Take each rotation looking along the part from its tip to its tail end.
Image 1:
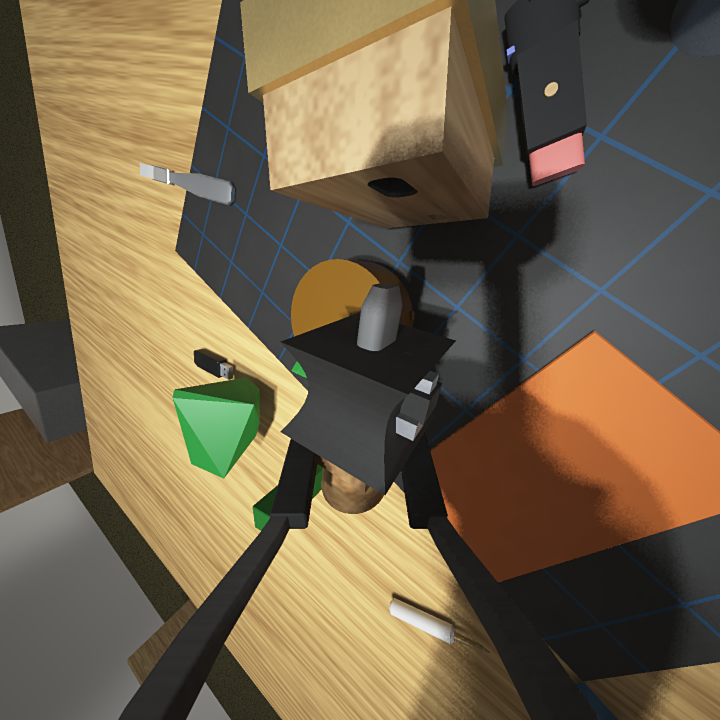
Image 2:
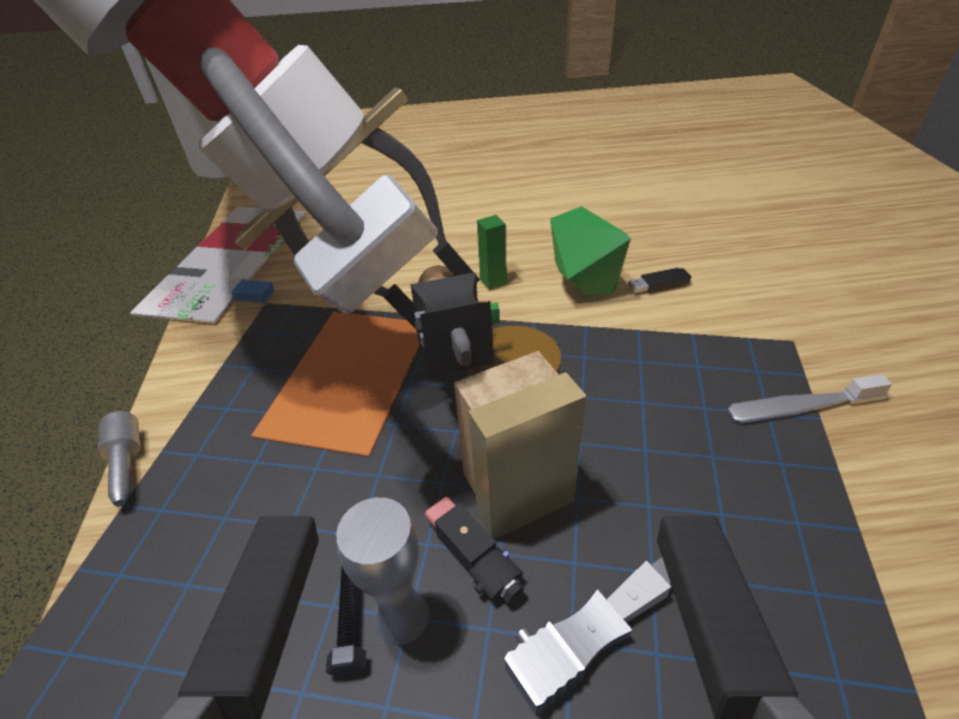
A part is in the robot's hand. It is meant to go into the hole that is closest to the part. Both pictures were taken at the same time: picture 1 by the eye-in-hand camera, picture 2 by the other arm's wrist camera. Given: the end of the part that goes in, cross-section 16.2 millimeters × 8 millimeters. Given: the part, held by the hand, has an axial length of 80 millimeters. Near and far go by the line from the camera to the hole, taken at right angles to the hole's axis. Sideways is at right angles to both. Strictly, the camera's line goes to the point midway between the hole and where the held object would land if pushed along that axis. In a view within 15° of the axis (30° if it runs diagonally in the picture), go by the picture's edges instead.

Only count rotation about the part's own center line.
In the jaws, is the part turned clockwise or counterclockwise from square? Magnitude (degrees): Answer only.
32 degrees clockwise
